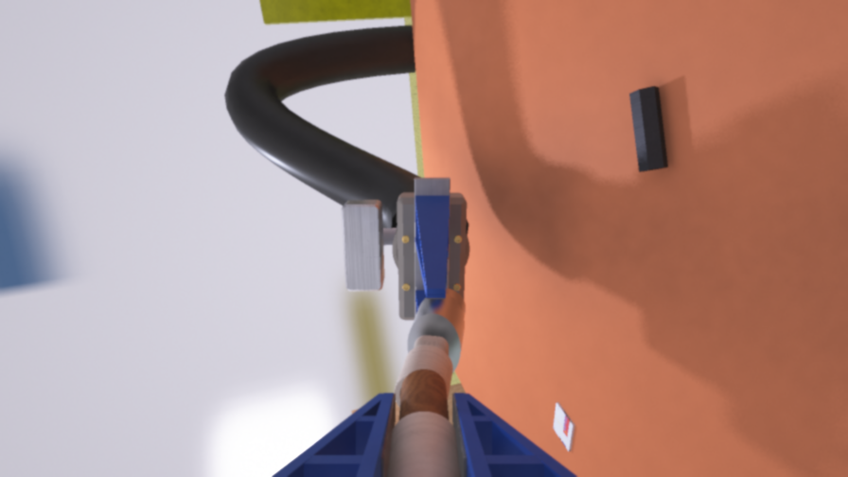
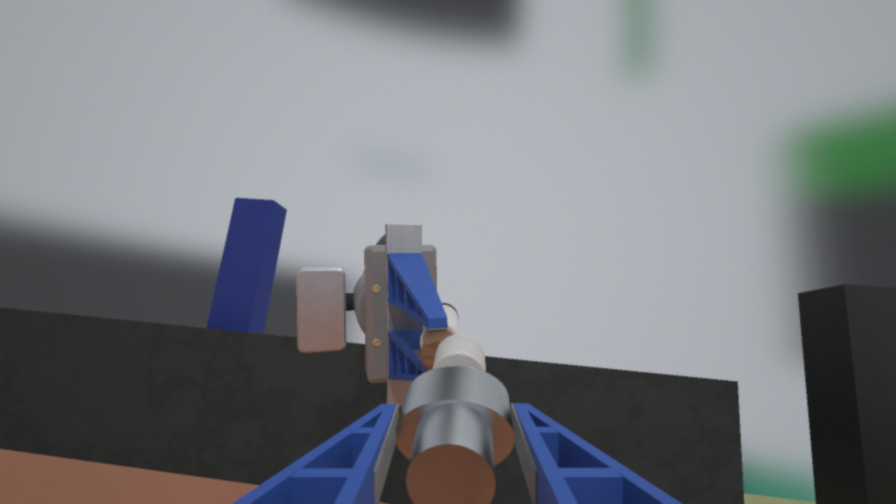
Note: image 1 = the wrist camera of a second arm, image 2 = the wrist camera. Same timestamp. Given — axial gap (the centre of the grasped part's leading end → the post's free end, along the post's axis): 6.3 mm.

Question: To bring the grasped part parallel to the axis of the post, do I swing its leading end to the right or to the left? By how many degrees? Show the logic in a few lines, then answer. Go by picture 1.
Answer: Leading end at (420, 397)
50 mm back along its center line: (440, 324)
If it were straight, that would be at (421, 328)
The difference has a component of 18.9 px to the right
At about 2.14 px/mm, that's 18.9 / 2.14 = 8.8 mm
Its back end leans asin(8.8 / 50) = 10° that way, so its leading end points to the left
=> right, 10°
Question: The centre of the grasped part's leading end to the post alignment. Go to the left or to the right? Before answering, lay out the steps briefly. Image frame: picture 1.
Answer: Leading end at (420, 397), post at (424, 386)
Gap along the axis ≈ 6.3 mm
Pushed straight on, it lands at (420, 409)
Its miss has a component of 3.7 px to the left
Scale that way ≈ 3.01 px/mm
Offset = 3.7 / 3.01 = 1.2 mm
=> right
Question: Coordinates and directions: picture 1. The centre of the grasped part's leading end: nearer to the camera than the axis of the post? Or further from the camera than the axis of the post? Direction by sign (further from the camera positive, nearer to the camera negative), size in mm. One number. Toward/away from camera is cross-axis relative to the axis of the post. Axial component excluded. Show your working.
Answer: Picture 1: leading end at (420, 397), post at (424, 386)
Picture 2: leading end at (460, 357), post at (438, 356)
Let g be the gap along the axis, d the offset away from picture 1's camera, and s the offset to the right in picture 1
s ≈ -1.2 mm
In picture 1 it looks -3.6 mm out along the axis: 0.58 g - 0.81 d - 0.01 s = -3.6
In picture 2 it looks 8.6 mm across the axis (right is positive): 0.99 d + 0.15 s = 8.6
Solving: g = 6.2 mm, d = 8.9 mm
=> 8.9
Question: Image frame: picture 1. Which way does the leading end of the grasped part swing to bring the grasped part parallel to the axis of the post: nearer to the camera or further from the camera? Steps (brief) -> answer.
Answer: Leading end at (420, 397)
50 mm back along its center line: (440, 324)
If it were straight, that would be at (421, 328)
The difference has a component of 5.0 px nearer to the camera
At about 1.94 px/mm, that's 5.0 / 1.94 = 2.6 mm
Its back end leans asin(2.6 / 50) = 3° that way, so its leading end points further from the camera
=> nearer
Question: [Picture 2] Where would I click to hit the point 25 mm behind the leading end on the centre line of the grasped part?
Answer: (457, 390)
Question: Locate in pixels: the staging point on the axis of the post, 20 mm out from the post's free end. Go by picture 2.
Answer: (435, 371)
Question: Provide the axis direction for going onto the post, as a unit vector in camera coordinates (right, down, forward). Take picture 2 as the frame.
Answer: [0.01, -0.02, 1.00]
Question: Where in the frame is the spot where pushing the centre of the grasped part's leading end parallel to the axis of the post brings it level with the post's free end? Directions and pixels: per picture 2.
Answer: (459, 352)
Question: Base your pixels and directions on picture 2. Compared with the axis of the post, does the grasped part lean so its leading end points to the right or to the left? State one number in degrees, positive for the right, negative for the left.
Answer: 3
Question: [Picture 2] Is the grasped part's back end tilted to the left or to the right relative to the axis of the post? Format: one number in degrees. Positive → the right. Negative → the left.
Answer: -3
